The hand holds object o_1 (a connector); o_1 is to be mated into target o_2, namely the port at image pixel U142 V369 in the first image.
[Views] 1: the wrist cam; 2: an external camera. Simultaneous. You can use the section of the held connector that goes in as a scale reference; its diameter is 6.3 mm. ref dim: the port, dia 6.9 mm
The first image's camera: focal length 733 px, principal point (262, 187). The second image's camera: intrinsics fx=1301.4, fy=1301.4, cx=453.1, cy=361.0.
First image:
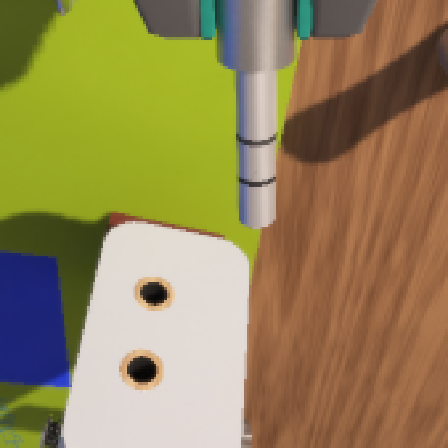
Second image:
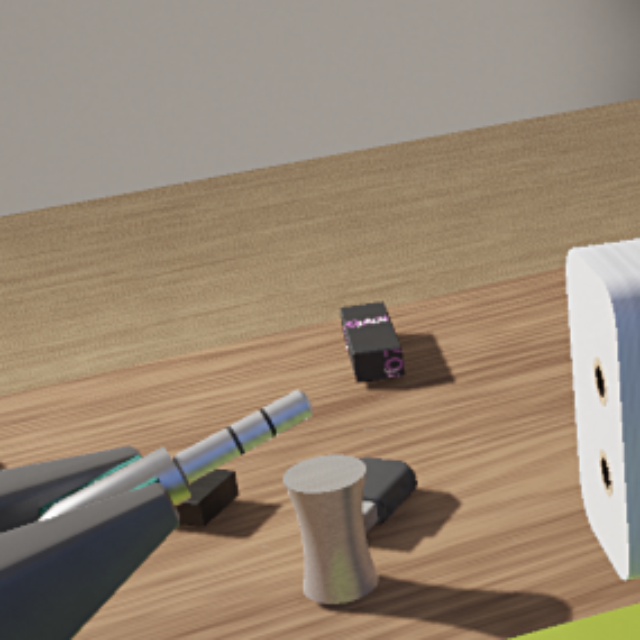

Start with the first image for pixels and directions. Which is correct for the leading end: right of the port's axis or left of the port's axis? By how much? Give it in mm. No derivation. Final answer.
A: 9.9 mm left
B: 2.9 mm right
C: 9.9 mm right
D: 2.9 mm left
C

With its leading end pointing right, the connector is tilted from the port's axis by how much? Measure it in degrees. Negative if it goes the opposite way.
+19

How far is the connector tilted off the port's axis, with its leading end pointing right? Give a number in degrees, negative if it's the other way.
+19

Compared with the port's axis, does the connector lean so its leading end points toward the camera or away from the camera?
toward

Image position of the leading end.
(256, 221)

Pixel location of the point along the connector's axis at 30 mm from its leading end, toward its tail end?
(255, 56)

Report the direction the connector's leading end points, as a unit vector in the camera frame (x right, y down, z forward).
[0.00, 0.84, 0.54]

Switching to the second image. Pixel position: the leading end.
(308, 401)

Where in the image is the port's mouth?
(600, 381)

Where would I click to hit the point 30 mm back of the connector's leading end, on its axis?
(177, 472)

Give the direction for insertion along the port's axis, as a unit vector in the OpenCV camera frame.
[0.98, -0.15, 0.12]

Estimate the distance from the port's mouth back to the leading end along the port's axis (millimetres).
59.4 mm

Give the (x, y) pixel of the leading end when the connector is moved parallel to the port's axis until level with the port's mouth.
(587, 357)

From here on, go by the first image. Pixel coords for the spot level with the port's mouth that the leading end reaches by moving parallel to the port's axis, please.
(183, 383)

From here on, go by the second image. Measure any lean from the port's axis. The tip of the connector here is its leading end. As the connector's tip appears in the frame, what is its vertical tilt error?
Tip tilted up

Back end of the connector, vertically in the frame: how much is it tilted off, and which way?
19°, down
